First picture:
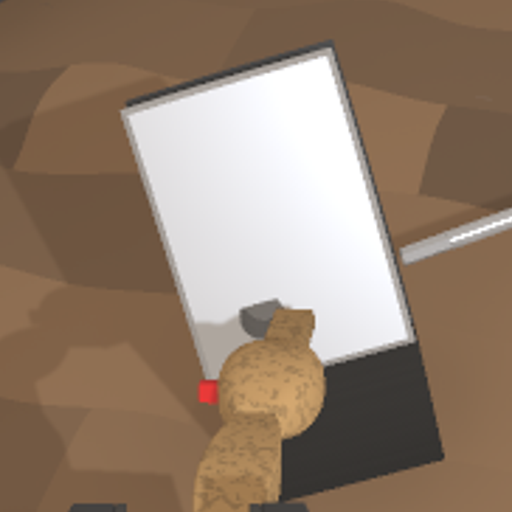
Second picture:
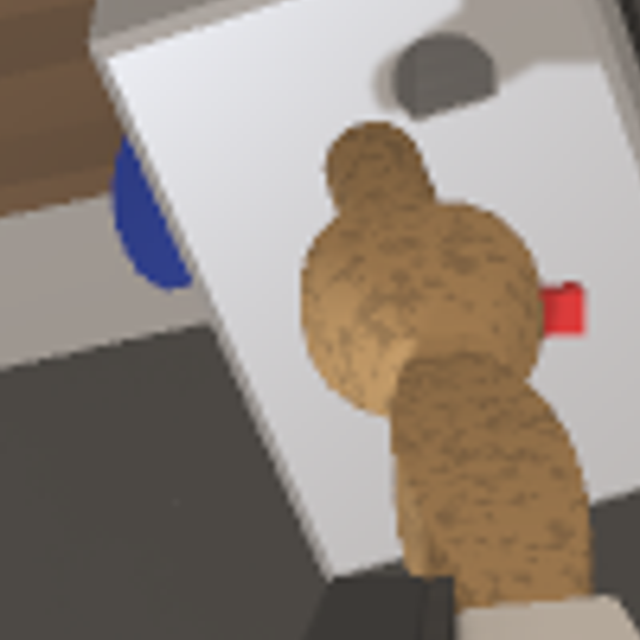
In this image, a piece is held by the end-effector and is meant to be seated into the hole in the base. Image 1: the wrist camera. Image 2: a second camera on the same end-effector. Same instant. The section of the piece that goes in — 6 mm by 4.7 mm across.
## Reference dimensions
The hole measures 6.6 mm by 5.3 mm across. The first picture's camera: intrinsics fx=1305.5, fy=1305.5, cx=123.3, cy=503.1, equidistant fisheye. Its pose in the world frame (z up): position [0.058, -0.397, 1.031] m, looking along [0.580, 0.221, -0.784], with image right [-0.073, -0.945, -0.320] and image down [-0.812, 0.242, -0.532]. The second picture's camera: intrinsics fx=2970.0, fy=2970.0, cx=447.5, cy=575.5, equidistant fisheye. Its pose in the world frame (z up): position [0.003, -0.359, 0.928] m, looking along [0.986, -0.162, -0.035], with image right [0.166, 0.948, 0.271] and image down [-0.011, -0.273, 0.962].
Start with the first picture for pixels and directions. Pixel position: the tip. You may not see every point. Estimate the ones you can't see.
(294, 319)
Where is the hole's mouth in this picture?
(262, 317)
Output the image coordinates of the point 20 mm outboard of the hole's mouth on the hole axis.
(259, 348)
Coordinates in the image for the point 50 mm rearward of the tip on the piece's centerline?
(237, 485)
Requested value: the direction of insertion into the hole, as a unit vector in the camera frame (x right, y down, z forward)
[0.12, -0.34, 0.93]
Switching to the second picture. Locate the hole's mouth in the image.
(444, 82)
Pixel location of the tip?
(372, 166)
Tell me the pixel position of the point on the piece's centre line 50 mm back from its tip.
(490, 508)
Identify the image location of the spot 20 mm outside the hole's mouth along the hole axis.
(450, 233)
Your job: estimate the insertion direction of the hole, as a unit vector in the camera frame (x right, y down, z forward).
[-0.02, -0.58, 0.81]
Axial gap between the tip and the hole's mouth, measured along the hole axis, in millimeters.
8.4 mm
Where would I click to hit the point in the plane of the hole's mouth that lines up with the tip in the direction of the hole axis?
(373, 105)
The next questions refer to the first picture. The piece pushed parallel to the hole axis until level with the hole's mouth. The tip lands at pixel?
(294, 308)
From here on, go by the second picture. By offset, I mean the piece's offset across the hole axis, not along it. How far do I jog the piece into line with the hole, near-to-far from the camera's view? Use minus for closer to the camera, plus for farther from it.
-1.6 mm
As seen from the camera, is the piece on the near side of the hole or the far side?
far
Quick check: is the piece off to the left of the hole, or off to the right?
It's off to the left.
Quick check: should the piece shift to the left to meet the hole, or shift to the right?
It should shift to the right.
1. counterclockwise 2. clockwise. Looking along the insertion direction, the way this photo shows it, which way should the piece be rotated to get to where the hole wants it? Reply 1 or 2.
1
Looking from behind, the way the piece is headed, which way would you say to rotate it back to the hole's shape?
Counterclockwise.
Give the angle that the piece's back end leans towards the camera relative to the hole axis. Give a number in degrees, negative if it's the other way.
9
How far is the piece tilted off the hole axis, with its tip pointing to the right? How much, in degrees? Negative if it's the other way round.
-7
